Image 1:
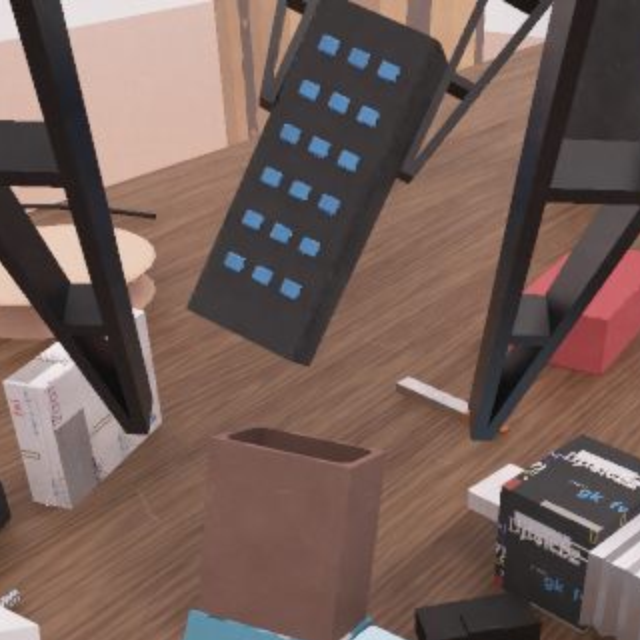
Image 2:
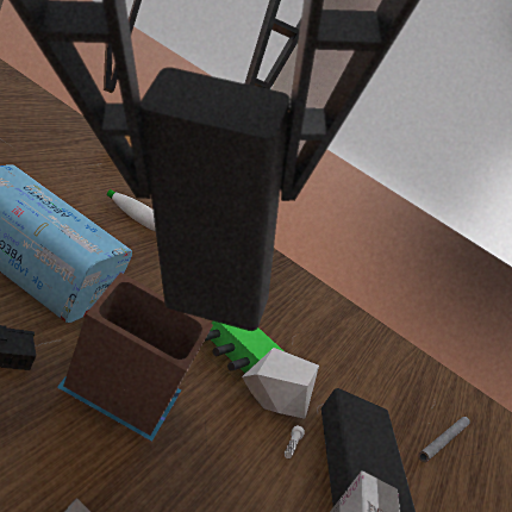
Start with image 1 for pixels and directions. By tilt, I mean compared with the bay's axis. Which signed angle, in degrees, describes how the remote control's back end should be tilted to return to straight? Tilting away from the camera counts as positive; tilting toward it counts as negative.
-5.3°
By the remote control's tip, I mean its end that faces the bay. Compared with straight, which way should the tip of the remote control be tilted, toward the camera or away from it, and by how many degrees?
Away from the camera, 5.3°
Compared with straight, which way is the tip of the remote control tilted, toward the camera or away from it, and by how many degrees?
Toward the camera, 5.3°
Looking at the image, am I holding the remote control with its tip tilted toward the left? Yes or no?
Yes
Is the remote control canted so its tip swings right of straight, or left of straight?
Left
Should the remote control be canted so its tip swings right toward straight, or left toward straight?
Right
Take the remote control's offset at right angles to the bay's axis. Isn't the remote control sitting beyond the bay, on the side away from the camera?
Yes
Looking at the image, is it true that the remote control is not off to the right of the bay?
Yes
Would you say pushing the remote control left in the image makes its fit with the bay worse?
Yes
